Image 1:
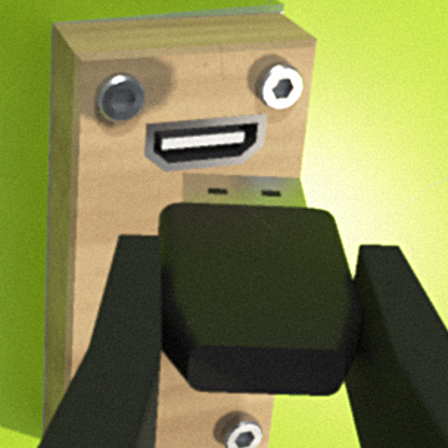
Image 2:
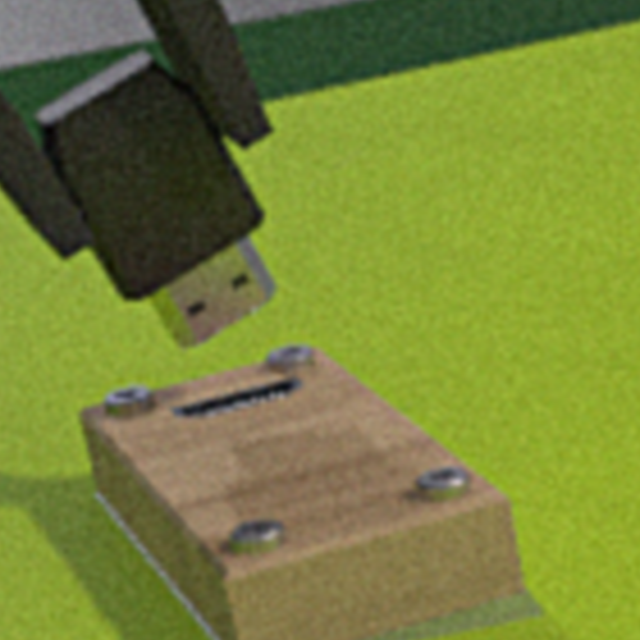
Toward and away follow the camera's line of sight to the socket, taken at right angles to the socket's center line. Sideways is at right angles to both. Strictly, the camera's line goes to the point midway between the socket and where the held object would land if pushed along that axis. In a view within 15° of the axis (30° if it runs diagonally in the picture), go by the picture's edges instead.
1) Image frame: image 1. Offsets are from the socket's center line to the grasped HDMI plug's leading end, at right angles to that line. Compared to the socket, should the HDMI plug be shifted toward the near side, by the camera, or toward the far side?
Toward the near side, 1.3 mm.

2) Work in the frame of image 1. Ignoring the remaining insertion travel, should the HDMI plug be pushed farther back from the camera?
No.

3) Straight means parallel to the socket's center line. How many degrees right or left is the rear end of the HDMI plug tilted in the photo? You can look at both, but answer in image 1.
16° left.

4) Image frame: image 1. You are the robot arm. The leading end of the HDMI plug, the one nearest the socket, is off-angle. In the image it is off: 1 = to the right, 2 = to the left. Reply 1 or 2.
1
